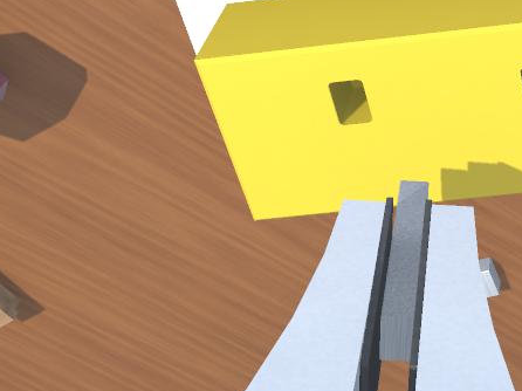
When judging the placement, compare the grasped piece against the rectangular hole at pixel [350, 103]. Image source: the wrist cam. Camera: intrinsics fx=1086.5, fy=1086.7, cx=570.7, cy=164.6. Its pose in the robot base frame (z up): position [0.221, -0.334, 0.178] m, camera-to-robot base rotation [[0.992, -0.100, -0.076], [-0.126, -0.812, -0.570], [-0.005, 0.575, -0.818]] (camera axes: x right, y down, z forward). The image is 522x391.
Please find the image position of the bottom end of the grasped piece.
(413, 200)
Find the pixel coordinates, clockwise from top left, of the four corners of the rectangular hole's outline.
(327, 83), (361, 79), (373, 122), (340, 126)
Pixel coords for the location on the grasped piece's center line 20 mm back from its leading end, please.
(405, 268)
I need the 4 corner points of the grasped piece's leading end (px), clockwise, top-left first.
(400, 180), (428, 181), (426, 220), (398, 219)
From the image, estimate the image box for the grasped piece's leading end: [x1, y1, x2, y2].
[398, 180, 428, 220]
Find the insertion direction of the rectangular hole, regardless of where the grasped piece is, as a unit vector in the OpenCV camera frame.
[0.00, -0.58, 0.82]
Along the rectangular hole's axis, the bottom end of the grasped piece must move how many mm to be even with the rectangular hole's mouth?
10.2 mm
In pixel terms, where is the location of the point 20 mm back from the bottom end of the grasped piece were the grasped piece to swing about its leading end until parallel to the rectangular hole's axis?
(396, 282)
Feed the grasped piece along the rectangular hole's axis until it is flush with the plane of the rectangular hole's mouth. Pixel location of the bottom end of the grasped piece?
(421, 164)
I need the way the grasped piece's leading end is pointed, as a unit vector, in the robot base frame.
[-0.09, -0.11, -0.99]
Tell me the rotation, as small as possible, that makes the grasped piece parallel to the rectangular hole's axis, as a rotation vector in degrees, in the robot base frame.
[7, -5, 0]
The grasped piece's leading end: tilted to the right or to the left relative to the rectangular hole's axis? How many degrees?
2 deg left
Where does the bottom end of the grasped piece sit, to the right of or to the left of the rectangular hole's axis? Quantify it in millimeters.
13.7 mm right
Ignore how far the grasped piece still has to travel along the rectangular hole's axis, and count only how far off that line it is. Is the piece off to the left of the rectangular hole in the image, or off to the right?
It's off to the right.
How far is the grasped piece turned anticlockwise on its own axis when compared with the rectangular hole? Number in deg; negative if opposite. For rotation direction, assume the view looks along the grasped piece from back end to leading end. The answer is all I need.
-14
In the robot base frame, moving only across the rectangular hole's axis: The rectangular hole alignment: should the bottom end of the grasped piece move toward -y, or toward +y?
+y
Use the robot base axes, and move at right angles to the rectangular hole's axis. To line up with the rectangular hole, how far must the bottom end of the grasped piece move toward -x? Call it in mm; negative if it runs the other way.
8.9
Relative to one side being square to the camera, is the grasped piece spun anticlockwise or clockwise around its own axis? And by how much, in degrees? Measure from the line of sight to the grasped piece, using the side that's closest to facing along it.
4 deg anticlockwise
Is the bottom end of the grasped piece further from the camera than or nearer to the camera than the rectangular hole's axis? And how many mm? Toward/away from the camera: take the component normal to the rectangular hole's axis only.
8.4 mm further
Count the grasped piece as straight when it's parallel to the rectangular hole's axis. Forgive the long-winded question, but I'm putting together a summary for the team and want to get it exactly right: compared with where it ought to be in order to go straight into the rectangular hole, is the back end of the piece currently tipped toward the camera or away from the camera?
Toward
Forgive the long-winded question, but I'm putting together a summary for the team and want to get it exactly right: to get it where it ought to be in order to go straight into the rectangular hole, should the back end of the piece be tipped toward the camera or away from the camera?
Away
